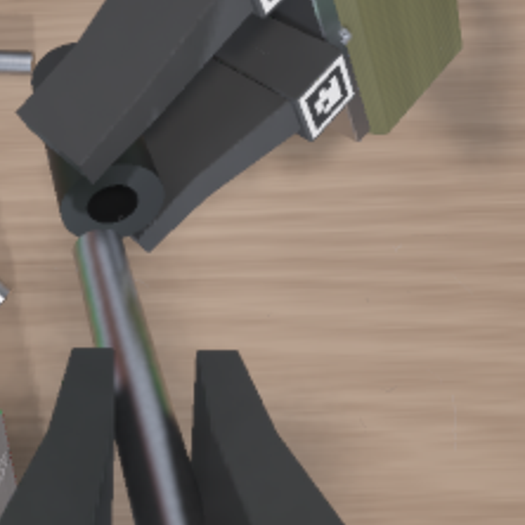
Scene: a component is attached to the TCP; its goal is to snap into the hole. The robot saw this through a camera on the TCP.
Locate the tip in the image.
(97, 247)
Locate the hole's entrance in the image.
(112, 204)
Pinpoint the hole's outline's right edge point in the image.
(138, 196)
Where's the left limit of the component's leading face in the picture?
(72, 254)
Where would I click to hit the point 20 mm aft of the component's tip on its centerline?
(122, 340)
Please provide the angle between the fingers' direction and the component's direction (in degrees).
27.3
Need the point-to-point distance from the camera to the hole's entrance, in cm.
14.9 cm
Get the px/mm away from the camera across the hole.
3.5
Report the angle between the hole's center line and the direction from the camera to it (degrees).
47.3
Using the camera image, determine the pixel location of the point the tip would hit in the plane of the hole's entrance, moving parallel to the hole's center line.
(87, 210)
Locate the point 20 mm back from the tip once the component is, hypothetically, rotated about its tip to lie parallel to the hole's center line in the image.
(122, 339)
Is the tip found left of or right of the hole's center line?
left
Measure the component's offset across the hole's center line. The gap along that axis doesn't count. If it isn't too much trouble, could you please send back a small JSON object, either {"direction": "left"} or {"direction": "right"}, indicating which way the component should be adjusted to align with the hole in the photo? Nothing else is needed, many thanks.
{"direction": "right"}
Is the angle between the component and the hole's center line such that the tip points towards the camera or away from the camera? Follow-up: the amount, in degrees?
0.1° towards
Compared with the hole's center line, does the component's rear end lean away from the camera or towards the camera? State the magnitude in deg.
0.1° away
